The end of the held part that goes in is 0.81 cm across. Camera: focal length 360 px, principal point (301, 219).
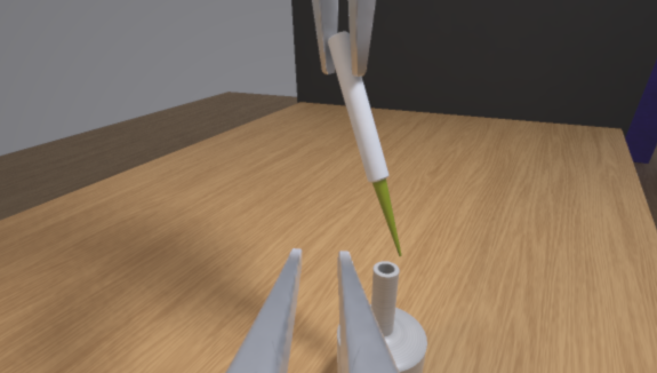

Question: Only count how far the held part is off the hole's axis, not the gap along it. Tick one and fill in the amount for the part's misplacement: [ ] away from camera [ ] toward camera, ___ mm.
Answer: Away from camera, 9.2 mm
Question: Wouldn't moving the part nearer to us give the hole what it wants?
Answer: Yes
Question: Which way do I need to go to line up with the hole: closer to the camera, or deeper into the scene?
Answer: Closer to the camera.
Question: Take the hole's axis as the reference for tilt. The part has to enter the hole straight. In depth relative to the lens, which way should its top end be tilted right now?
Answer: Toward the lens
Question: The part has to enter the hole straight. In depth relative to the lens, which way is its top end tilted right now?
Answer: Away from the lens
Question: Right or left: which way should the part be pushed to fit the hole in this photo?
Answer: It should be pushed to the left.
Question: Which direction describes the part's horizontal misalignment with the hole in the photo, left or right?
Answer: Right
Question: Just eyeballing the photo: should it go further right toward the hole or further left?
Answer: It should go further left.
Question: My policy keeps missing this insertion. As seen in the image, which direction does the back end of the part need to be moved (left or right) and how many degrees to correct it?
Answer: Right, 20 degrees
